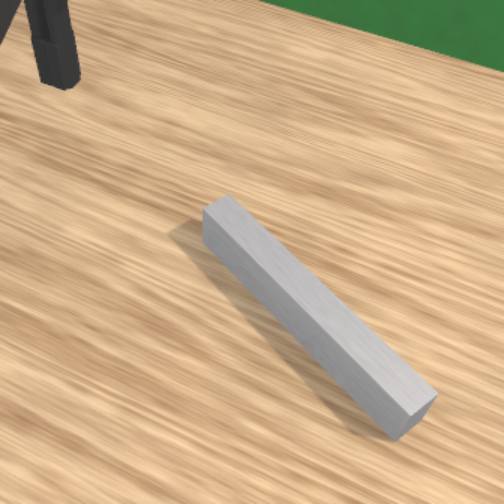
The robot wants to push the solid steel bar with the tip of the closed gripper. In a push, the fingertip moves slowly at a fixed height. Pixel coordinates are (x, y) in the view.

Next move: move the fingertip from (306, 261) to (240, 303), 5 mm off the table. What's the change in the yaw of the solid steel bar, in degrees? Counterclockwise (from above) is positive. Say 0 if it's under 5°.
27

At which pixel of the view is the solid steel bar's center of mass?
(305, 307)
